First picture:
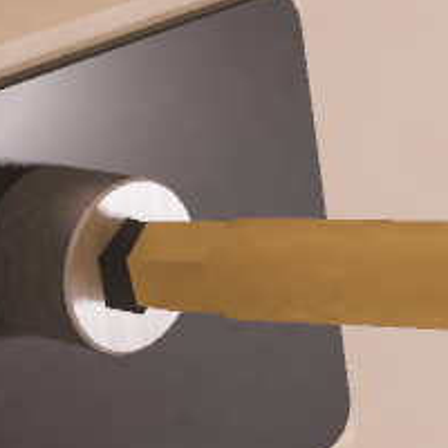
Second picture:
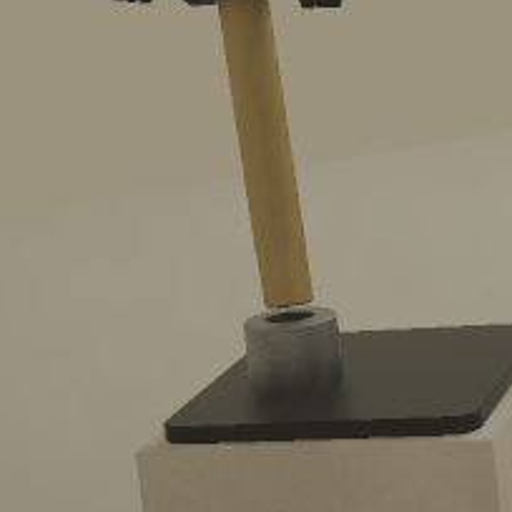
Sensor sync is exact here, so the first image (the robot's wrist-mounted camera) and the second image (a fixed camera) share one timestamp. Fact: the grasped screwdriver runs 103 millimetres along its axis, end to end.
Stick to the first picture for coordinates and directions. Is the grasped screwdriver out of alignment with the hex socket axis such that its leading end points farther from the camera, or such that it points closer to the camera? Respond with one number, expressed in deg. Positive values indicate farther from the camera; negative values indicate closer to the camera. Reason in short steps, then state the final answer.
If it were straight, the grasped screwdriver would be seen about 45° from end-on
It's seen about 49° from end-on
Its back end leans 49 - 45 = 4° farther from the camera, so its leading end points closer to the camera
=> -4

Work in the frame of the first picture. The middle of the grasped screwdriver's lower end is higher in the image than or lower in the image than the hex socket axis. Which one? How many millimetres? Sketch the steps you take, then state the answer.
Leading end at (154, 265), hex socket at (135, 266)
Gap along the axis ≈ 1.8 mm
Pushed straight in, it lands at (140, 263)
Its miss has a component of 4.4 px up in the image
Scale that way ≈ 10.79 px/mm
Offset = 4.4 / 10.79 = 0.4 mm
=> Higher, 0.4 mm

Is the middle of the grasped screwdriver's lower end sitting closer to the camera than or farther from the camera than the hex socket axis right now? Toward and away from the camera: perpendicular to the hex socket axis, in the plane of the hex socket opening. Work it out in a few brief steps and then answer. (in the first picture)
The first picture: leading end at (154, 265), hex socket at (135, 266)
The second picture: leading end at (289, 305), hex socket at (289, 316)
Let g be the gap along the axis, d the offset away from the first picture's camera, and s the offset downward in the first picture
s ≈ -0.4 mm
In the first picture it looks 1.8 mm out along the axis: 0.7 g + 0.71 d = 1.8
In the second picture it looks 2.0 mm out along the axis: 0.98 g + 0.14 d - 0.14 s = 2.0
Solving: g = 1.9 mm, d = 0.7 mm
=> Farther

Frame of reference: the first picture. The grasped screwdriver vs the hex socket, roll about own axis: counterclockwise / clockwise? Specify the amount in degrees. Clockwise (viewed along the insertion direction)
Counterclockwise, 2°
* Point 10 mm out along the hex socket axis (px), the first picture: (211, 281)
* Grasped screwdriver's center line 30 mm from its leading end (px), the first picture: (423, 274)
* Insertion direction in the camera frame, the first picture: [-0.80, -0.05, 0.60]
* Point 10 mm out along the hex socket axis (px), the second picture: (283, 261)
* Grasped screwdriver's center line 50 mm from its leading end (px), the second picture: (246, 26)
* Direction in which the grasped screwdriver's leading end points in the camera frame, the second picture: [0.15, 0.99, 0.01]
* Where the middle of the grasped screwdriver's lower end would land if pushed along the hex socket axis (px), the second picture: (290, 315)

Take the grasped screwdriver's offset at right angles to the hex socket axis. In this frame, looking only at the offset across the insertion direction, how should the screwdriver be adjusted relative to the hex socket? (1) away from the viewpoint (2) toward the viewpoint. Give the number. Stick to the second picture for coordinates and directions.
2

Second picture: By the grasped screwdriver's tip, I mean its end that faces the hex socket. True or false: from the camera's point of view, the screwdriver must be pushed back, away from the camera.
False
